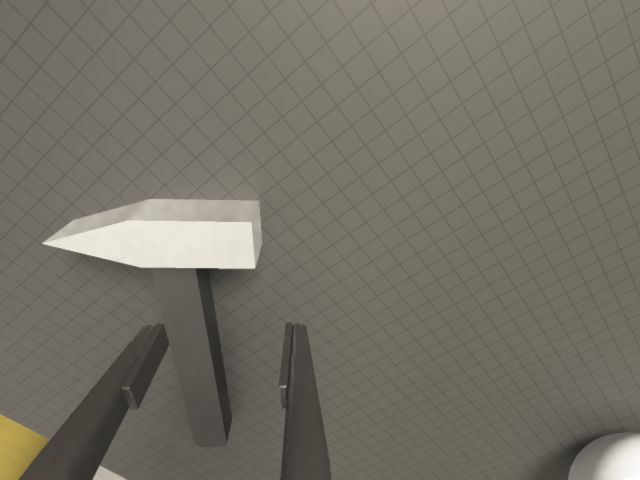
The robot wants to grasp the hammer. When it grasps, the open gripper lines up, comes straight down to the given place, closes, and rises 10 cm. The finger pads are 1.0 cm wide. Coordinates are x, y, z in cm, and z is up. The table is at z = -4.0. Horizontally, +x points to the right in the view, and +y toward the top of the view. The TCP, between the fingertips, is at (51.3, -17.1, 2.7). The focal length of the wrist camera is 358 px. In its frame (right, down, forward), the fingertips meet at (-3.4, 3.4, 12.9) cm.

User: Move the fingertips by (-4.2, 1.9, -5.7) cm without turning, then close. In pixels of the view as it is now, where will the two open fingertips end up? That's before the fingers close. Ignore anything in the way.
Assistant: (114, 217) and (205, 216)

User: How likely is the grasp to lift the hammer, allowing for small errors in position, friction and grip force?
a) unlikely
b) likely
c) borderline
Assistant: a

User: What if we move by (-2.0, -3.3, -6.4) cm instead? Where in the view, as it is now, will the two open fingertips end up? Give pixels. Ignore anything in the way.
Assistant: (184, 296) and (261, 296)

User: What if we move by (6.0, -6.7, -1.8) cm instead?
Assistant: (330, 407) and (416, 406)
